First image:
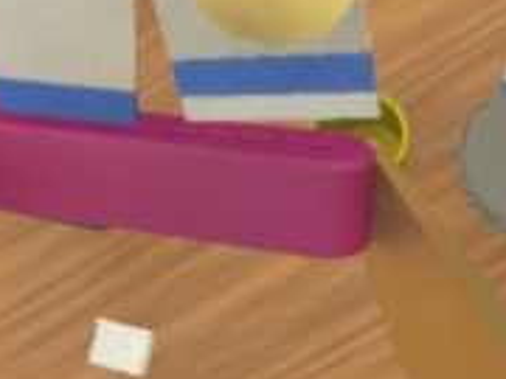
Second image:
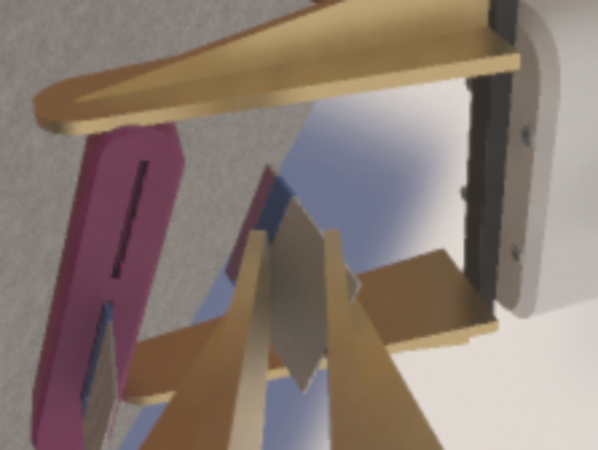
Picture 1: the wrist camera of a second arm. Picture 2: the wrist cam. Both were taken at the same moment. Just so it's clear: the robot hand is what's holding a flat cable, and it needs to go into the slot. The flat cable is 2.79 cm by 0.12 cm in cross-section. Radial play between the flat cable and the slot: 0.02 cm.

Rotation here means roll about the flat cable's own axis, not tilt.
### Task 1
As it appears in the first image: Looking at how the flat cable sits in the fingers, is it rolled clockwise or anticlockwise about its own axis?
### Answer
Clockwise

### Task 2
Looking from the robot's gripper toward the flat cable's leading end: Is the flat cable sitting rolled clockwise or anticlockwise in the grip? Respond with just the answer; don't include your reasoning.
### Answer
Clockwise

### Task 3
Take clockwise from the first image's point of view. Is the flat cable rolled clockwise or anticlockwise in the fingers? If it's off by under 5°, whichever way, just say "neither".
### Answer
Clockwise
